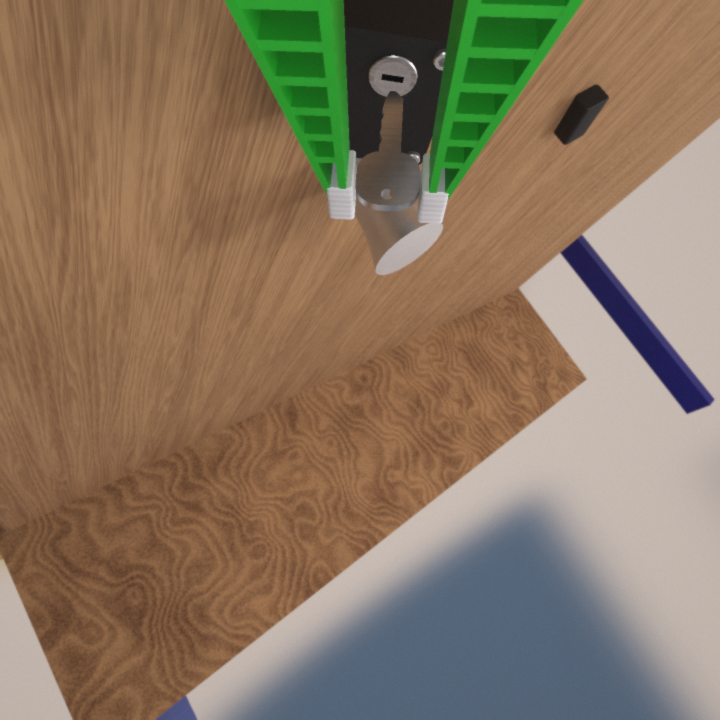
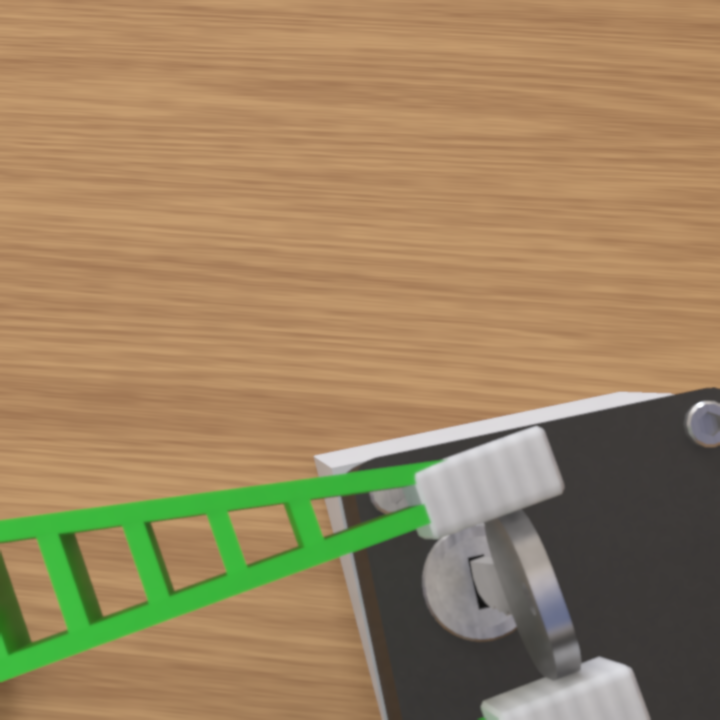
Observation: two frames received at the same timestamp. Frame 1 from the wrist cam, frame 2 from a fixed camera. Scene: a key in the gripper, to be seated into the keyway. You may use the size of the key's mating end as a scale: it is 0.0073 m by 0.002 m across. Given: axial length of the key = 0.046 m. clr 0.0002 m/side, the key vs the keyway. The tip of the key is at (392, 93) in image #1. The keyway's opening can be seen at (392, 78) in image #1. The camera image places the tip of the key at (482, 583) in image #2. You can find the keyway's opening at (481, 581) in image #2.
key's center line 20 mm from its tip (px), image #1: (390, 140)

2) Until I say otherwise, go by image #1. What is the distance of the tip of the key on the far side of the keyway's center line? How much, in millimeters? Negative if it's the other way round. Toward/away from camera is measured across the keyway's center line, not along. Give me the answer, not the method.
-1.0
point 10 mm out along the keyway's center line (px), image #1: (391, 100)
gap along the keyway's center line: 7.9 mm
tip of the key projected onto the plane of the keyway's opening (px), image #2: (474, 581)

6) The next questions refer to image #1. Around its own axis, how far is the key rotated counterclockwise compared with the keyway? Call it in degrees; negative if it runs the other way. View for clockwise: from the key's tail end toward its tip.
8

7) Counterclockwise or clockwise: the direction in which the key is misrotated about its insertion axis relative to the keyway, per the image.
counterclockwise
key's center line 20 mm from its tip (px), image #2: (507, 588)
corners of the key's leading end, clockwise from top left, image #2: (473, 578), (486, 573), (491, 588), (478, 592)
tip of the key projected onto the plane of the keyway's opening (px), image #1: (393, 76)
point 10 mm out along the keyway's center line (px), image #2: (492, 584)
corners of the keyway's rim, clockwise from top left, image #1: (382, 73), (404, 77), (402, 83), (381, 79)

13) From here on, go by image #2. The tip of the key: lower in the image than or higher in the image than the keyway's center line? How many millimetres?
0.1 mm higher
